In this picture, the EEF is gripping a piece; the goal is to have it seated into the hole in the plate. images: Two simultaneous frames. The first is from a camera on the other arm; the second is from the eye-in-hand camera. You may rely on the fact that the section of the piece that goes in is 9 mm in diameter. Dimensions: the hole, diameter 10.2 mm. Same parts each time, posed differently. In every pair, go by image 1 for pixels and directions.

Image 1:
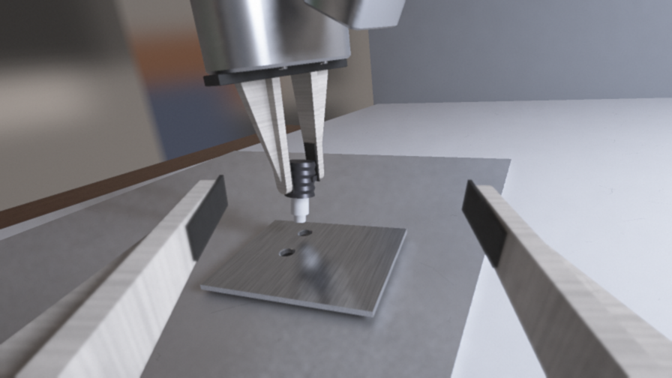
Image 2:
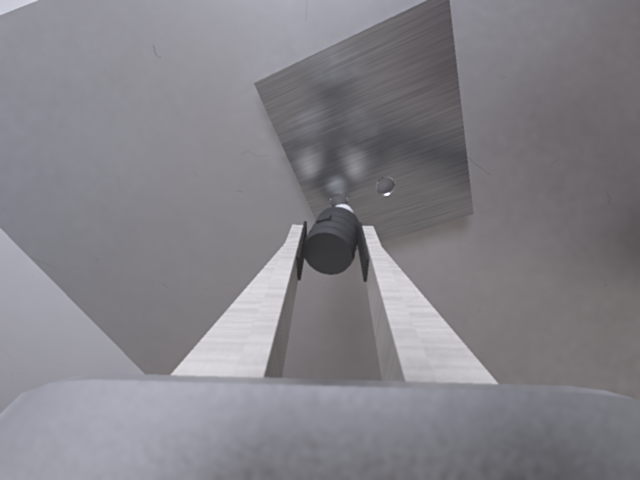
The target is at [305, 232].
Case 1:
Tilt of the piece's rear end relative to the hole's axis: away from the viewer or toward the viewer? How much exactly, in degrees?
Away, 7°
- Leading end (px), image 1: [299, 221]

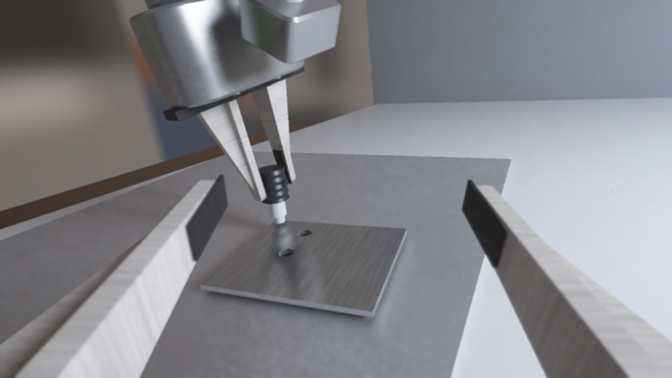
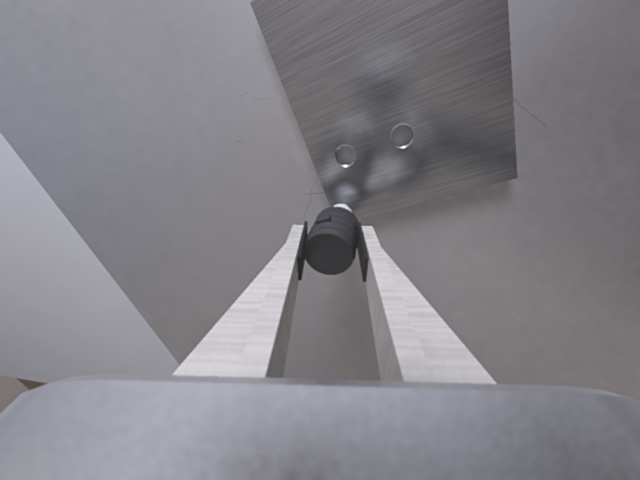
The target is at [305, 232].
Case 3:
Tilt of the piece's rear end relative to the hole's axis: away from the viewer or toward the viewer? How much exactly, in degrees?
0°
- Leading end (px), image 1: [279, 221]

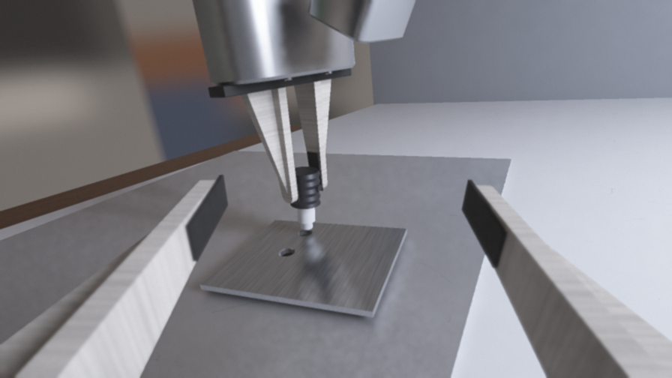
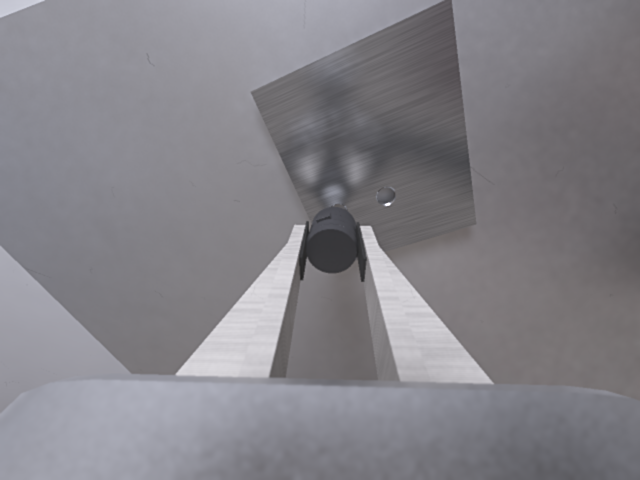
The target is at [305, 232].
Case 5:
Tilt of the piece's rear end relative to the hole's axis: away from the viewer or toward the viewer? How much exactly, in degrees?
Toward, 2°
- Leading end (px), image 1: [306, 227]

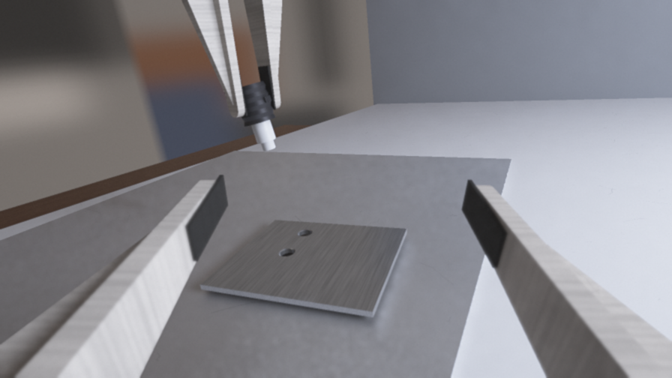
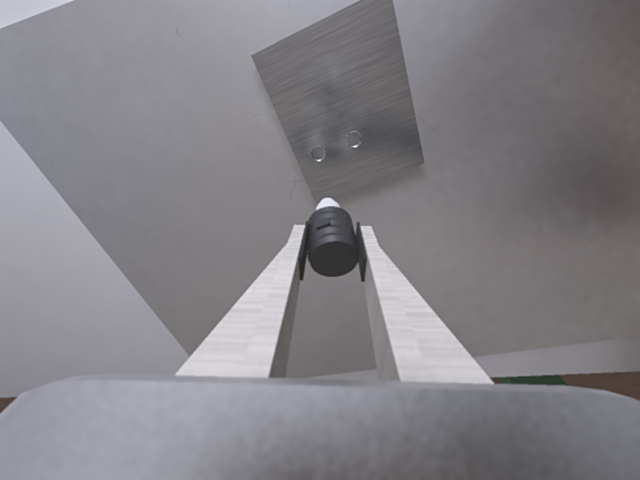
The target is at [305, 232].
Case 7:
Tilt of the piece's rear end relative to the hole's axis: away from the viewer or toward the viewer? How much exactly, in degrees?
Away, 4°
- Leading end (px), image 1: [269, 149]

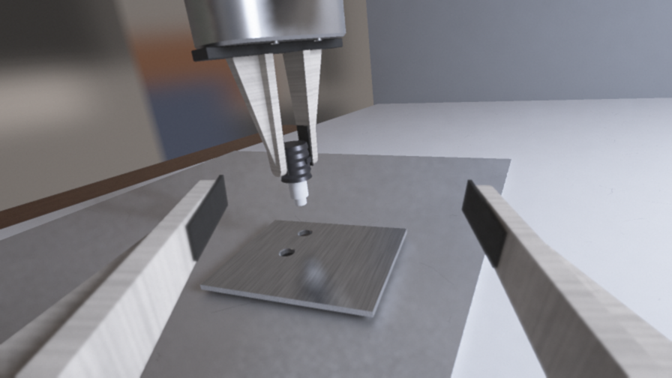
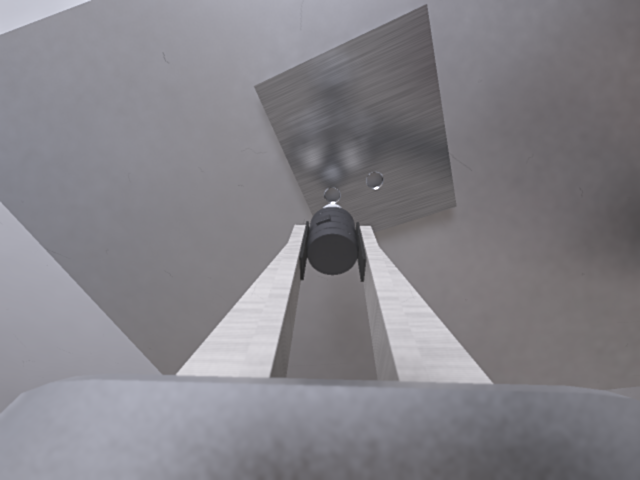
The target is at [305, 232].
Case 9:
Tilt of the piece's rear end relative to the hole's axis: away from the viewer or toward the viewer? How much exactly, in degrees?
0°
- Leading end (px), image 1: [300, 203]
